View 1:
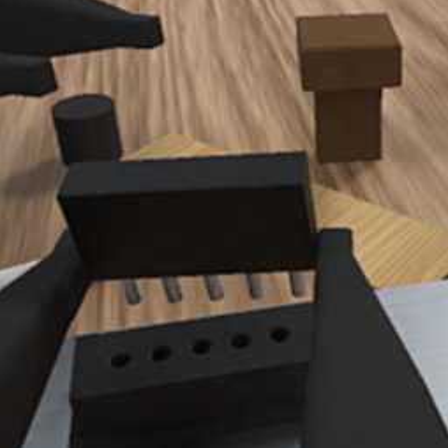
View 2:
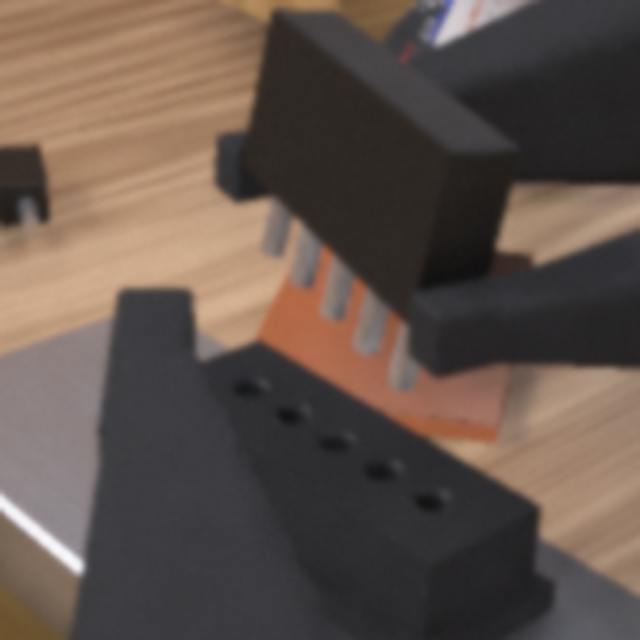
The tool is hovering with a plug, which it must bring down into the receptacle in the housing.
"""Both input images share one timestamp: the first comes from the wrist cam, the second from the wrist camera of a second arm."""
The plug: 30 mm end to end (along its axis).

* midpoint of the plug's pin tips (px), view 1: (216, 295)
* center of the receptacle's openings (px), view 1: (200, 346)
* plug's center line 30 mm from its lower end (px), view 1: (183, 174)
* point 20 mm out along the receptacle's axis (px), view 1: (189, 267)
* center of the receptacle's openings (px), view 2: (336, 441)
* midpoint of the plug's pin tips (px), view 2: (333, 314)
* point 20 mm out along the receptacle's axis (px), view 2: (344, 290)
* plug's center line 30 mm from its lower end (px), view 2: (388, 76)
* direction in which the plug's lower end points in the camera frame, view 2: [-0.19, 0.90, 0.39]
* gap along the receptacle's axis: 14.3 mm
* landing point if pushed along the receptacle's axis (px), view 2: (328, 419)
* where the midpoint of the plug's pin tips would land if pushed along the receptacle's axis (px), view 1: (223, 351)
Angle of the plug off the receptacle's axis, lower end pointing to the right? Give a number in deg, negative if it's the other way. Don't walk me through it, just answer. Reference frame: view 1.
+6
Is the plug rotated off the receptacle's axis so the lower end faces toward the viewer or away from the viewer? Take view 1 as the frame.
away
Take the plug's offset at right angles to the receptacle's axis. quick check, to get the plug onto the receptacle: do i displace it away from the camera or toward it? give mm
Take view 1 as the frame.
away from the camera, 2.6 mm
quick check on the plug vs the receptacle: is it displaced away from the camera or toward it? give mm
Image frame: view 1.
toward the camera, 2.6 mm
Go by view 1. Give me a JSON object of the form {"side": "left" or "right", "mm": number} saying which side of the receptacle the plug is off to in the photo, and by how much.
{"side": "right", "mm": 4.3}
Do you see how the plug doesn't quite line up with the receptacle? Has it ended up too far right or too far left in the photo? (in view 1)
It's ended up too far right.
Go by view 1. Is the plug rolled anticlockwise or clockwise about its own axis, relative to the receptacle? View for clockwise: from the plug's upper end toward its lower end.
clockwise
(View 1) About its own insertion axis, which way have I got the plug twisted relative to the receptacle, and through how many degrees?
Clockwise, through 13 degrees.
